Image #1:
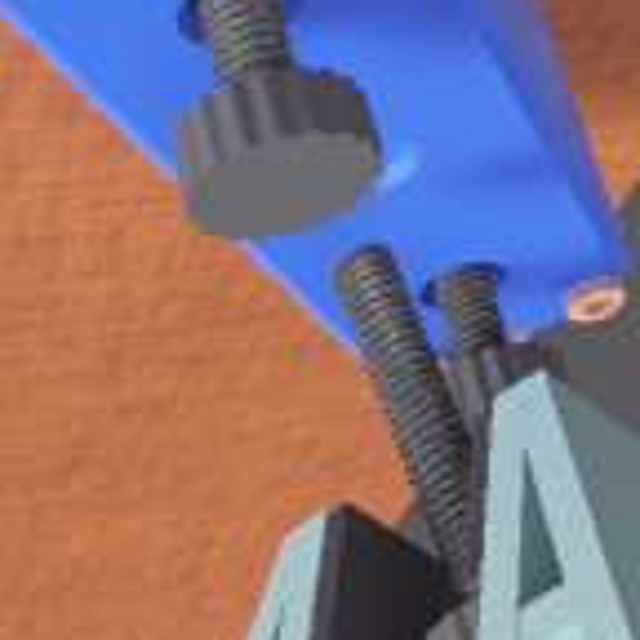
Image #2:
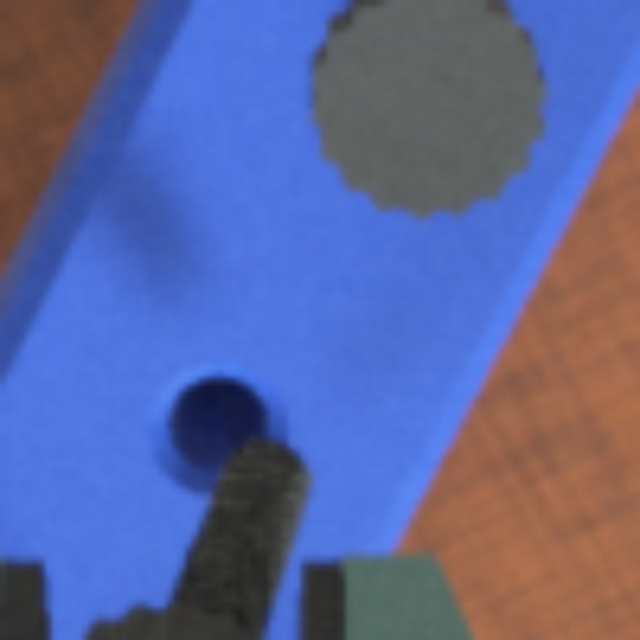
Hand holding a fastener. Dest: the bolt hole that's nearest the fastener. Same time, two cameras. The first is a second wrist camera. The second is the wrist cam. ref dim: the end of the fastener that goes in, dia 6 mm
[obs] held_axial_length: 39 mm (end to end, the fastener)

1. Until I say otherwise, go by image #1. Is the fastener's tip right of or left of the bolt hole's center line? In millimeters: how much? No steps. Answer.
Left, 3 mm

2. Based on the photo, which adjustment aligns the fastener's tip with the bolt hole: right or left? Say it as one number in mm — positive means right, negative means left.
3

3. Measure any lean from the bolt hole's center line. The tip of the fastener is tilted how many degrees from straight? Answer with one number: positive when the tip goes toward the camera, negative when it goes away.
-5°

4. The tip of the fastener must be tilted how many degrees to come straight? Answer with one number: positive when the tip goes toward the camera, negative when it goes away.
+5°

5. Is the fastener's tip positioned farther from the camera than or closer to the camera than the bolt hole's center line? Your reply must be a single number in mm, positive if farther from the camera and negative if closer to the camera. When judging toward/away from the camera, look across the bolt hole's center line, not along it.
2

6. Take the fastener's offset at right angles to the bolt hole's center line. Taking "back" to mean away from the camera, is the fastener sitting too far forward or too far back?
too far back

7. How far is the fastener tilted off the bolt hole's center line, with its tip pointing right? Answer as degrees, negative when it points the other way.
-6

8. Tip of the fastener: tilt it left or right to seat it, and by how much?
Right by 6°

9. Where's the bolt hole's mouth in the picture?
(368, 168)

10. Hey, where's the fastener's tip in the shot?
(360, 262)

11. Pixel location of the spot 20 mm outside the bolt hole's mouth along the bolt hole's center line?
(428, 374)

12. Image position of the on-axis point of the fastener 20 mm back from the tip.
(442, 462)

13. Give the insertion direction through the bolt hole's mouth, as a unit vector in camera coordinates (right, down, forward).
[-0.30, -0.78, 0.54]

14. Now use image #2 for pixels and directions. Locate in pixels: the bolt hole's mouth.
(218, 430)

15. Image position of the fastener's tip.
(267, 478)

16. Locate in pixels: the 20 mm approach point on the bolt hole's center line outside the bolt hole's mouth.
(207, 555)

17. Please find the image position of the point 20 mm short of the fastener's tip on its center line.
(217, 614)

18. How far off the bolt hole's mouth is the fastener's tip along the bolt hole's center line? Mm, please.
8 mm

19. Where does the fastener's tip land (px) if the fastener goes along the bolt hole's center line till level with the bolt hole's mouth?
(268, 435)

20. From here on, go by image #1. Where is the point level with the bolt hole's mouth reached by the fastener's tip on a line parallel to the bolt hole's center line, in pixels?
(339, 187)

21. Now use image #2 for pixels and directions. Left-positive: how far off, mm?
-3 mm

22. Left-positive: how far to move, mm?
3 mm
